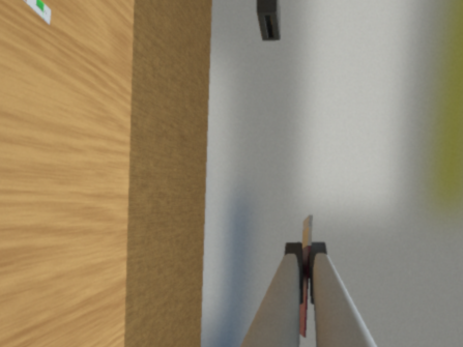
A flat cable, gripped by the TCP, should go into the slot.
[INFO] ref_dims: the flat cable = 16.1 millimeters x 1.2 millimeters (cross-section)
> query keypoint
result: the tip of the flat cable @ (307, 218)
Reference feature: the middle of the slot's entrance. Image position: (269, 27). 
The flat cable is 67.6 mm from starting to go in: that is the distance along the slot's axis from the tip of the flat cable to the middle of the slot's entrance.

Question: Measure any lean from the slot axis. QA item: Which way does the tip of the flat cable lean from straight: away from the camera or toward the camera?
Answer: The tip leans 4° away from the camera.
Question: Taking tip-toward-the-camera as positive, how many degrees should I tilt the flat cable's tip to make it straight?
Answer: 4 degrees
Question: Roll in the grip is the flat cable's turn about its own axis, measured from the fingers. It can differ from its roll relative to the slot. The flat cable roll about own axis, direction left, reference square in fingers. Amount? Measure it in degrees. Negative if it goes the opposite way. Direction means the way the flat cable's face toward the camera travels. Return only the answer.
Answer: -7
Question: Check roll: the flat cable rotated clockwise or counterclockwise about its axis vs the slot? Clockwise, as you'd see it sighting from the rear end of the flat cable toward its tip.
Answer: clockwise
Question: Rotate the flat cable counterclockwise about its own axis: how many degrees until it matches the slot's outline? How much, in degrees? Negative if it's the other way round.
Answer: 7
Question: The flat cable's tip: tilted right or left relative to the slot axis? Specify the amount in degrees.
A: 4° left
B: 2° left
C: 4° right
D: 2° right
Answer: C
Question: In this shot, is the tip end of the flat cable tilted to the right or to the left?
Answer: It's tilted to the right.
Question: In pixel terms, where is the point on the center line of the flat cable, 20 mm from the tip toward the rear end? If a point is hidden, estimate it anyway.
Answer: (304, 277)
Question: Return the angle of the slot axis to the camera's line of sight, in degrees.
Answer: 64
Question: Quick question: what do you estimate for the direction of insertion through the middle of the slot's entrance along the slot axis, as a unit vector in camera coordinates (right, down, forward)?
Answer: [-0.02, -1.00, 0.08]
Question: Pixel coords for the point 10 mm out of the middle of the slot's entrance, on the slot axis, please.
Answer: (269, 55)
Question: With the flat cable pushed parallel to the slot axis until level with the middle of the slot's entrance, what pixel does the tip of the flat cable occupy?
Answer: (303, 28)
